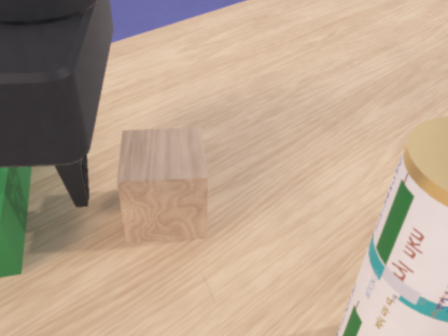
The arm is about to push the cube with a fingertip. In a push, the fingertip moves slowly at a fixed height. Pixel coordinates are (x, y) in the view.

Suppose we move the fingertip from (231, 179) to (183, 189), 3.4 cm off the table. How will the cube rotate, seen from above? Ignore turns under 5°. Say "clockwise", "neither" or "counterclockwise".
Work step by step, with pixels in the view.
In the view, it goes mostly left.
The center of mass is at (164, 184). Projected to the push's height, it's at (163, 176).
The push's line passes below the center of mass.
Pushing left, below the center of mass, turns it clockwise.
Answer: clockwise
